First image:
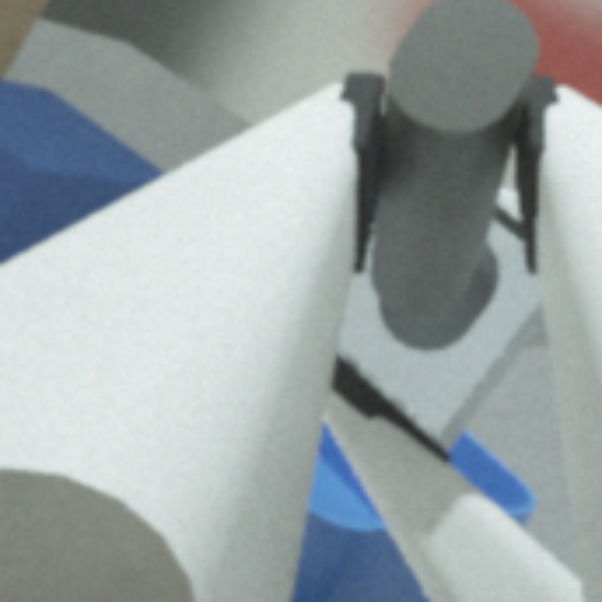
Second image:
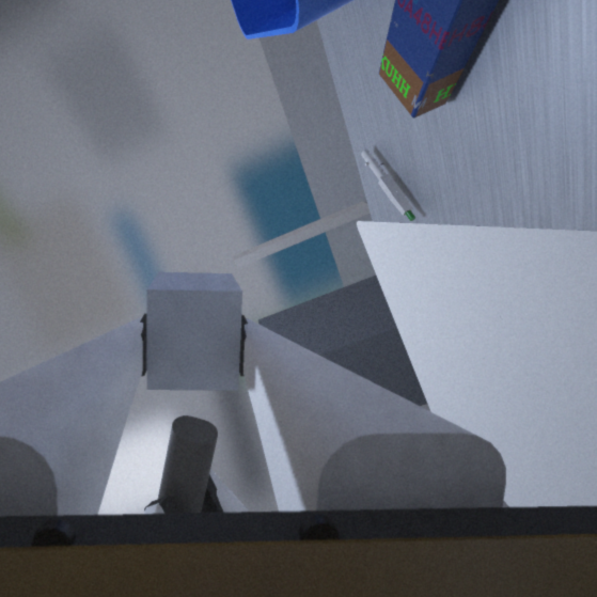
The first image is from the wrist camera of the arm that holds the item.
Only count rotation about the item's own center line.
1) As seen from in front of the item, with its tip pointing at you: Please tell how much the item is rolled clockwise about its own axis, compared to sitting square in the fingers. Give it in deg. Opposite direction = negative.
-27
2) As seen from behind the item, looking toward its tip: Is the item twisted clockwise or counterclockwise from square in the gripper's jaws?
Clockwise
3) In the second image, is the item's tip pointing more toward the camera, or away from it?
Toward
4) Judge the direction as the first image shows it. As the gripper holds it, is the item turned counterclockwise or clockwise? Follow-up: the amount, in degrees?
Clockwise, 27°
